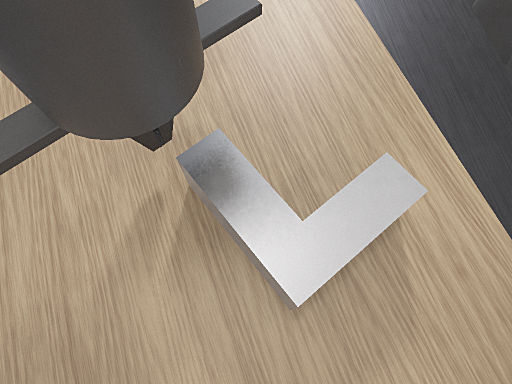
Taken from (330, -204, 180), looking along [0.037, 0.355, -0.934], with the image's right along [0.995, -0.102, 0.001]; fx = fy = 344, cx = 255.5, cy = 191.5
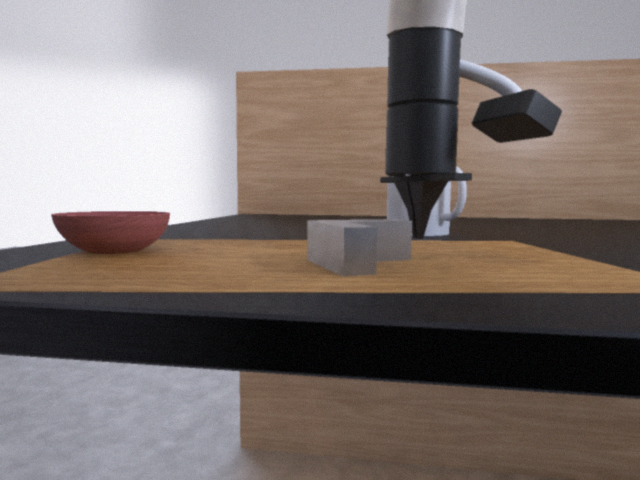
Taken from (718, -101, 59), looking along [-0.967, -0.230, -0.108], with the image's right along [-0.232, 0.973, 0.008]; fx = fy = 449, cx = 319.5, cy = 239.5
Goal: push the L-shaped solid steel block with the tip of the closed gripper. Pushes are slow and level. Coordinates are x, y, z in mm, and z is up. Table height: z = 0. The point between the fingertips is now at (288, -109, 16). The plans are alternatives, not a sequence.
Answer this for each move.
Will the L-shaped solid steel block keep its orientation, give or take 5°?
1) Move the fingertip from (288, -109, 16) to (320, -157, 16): No.
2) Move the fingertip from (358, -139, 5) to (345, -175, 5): No.
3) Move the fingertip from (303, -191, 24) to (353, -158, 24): Yes.
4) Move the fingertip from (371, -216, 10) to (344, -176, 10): No.
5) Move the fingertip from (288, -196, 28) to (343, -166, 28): Yes.
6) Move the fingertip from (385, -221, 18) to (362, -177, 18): Yes.
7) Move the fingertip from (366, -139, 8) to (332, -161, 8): No.
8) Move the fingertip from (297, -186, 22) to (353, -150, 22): No.
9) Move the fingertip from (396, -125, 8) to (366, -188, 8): No.
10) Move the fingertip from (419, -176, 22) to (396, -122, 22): No.
